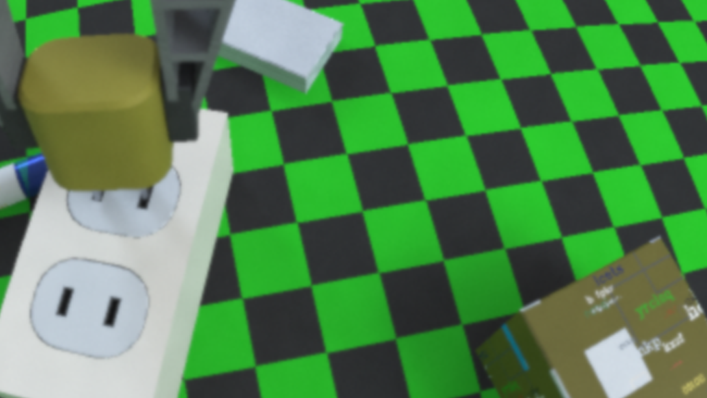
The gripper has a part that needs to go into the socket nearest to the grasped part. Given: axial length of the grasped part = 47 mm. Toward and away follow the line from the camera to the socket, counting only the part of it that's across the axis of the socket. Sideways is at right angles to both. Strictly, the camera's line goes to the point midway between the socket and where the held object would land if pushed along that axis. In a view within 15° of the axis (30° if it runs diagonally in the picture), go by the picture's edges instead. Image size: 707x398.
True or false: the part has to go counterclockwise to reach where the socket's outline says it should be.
False.
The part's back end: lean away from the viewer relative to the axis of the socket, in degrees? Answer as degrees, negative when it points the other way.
6
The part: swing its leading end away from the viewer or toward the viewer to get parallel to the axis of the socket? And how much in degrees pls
away, 6°
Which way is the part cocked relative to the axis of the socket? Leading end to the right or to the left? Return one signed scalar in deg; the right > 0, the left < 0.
-4
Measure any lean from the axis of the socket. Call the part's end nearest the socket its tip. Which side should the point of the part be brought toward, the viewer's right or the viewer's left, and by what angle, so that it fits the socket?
The viewer's right, 4°
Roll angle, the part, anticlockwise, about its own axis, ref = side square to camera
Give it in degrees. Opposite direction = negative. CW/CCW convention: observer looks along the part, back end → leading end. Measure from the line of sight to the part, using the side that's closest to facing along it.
-18
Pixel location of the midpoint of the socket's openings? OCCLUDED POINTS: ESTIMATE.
(122, 191)
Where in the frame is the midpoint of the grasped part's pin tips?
(122, 190)
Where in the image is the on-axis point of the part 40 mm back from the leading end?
(93, 88)
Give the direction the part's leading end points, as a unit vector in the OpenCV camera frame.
[-0.02, 0.47, 0.88]
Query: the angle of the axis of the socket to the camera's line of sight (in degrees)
29°
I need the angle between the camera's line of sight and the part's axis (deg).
35°
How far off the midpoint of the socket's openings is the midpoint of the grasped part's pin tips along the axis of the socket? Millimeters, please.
0.6 mm
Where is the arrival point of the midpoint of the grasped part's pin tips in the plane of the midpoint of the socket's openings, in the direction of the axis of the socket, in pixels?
(123, 191)
